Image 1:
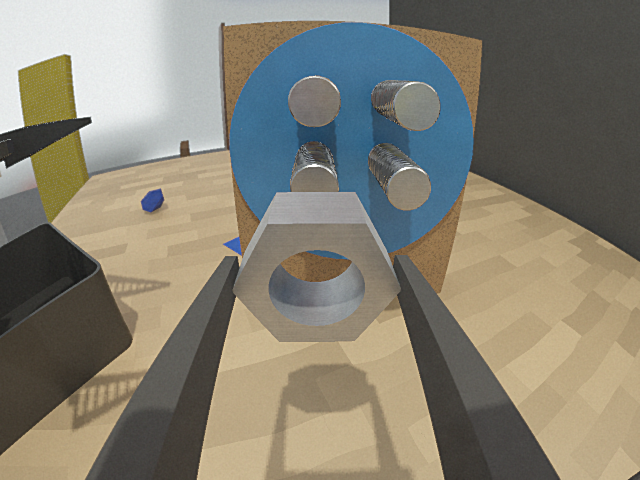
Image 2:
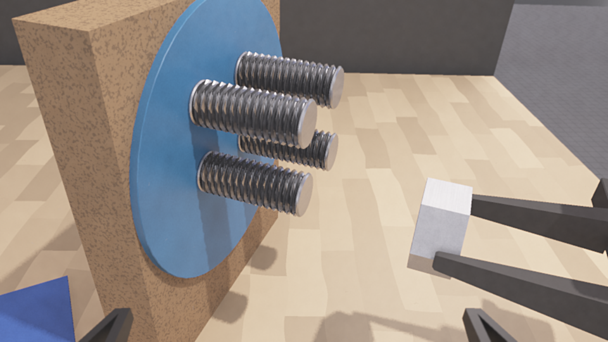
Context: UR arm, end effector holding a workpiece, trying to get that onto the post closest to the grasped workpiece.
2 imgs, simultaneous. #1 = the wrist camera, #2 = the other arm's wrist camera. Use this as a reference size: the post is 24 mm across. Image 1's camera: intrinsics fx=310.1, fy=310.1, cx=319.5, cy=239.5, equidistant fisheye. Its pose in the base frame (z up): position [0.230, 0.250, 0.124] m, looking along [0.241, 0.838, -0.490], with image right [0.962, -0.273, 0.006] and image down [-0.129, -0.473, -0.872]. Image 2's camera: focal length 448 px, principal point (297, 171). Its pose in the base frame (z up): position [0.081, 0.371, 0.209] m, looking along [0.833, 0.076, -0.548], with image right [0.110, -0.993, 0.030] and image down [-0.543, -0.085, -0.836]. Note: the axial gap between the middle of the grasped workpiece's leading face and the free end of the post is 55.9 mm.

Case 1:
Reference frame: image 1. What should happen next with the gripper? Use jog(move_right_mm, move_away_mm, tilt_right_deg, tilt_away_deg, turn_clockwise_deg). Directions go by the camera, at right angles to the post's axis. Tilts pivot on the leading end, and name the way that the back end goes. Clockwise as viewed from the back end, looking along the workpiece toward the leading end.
jog(-0.2, -0.1, 0, 0, 0)
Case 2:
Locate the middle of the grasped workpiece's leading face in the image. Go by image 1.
(315, 250)
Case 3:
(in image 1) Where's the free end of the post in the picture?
(314, 188)
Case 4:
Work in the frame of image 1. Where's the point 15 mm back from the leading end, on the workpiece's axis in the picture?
(316, 279)
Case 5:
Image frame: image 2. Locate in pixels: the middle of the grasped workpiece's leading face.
(416, 222)
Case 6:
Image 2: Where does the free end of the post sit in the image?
(306, 195)
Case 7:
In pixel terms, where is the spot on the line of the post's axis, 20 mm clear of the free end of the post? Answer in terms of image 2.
(343, 204)
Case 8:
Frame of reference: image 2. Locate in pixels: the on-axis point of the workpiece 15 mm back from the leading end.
(449, 231)
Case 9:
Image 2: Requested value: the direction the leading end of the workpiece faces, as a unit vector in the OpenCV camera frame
[-0.93, -0.22, 0.28]
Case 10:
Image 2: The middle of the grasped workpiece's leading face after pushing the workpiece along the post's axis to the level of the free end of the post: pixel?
(306, 195)
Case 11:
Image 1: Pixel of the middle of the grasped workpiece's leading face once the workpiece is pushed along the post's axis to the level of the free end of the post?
(314, 188)
